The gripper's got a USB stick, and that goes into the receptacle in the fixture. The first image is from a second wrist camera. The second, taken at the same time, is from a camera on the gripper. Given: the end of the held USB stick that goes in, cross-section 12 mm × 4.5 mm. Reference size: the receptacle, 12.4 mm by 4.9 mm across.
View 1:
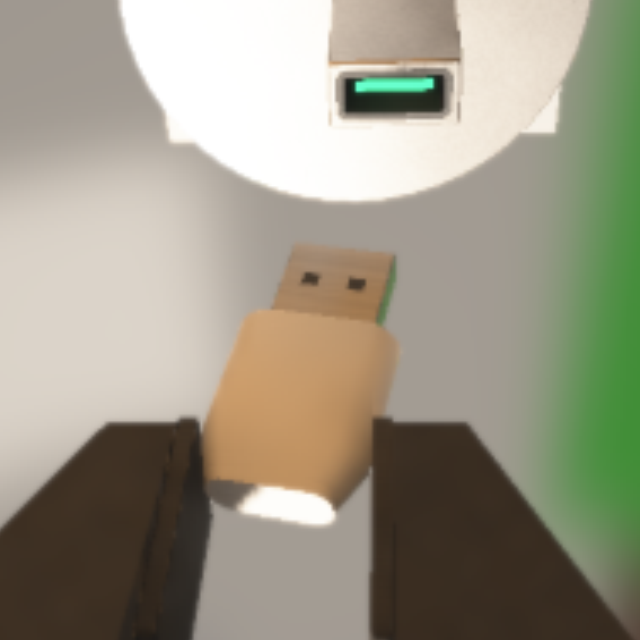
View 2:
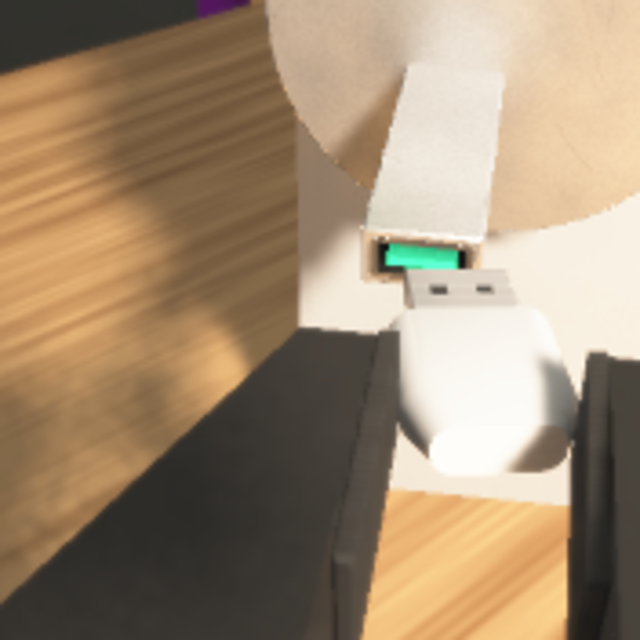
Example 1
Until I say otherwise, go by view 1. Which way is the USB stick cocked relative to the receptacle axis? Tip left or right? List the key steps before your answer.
Tip at (345, 260)
30 mm back along its center line: (279, 467)
If it were straight, that would be at (337, 444)
The difference has a component of 58.9 px left
At about 10.03 px/mm, that's 58.9 / 10.03 = 5.9 mm
Its rear end leans asin(5.9 / 30) = 11° that way, so its tip points right
Answer: Right
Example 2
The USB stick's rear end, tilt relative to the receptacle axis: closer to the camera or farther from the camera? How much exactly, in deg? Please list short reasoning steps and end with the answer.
Tip at (345, 260)
30 mm back along its center line: (279, 467)
If it were straight, that would be at (337, 444)
The difference has a component of 31.2 px farther from the camera
At about 7.0 px/mm, that's 31.2 / 7.0 = 4.5 mm
Its rear end leans asin(4.5 / 30) = 9° that way, so its tip points closer to the camera
Answer: Farther, 9 deg
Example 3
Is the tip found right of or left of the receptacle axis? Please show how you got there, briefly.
Tip at (345, 260), receptacle at (394, 95)
Gap along the axis ≈ 19.6 mm
Pushed straight in, it lands at (349, 169)
Its miss has a component of 42.4 px left
Scale that way ≈ 7.95 px/mm
Offset = 42.4 / 7.95 = 5.3 mm
Answer: Left
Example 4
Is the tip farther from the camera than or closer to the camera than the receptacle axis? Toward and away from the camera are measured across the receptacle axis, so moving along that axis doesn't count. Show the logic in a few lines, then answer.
View 1: tip at (345, 260), receptacle at (394, 95)
View 2: tip at (454, 284), receptacle at (421, 261)
Let g be the gap along the axis, d the offset away from view 1's camera, and s the offset to the right in view 1
s ≈ -5.3 mm
In view 1 it looks 18.3 mm out along the axis: 0.47 g + 0.88 d + 0.03 s = 18.3
In view 2 it looks 1.9 mm out along the axis: 0.56 g - 0.83 d + 0.07 s = 1.9
Solving: g = 19.6 mm, d = 10.5 mm
Answer: Farther
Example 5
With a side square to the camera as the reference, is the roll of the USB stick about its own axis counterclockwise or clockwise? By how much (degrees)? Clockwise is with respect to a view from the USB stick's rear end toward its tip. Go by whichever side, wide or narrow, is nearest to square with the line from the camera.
Counterclockwise, 15 deg
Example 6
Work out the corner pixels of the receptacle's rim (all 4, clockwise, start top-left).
(342, 77), (445, 75), (444, 112), (344, 114)
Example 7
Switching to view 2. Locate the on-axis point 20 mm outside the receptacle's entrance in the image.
(403, 351)
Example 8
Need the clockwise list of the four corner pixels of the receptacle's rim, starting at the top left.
(376, 242), (467, 250), (465, 280), (375, 271)
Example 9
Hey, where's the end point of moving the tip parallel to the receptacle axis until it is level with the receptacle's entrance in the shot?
(467, 200)
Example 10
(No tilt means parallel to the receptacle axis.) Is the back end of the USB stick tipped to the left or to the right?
right
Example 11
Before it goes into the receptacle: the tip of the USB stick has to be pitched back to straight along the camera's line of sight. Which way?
Toward the lens
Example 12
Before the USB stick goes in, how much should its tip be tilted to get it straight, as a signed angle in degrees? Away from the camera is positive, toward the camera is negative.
-9°
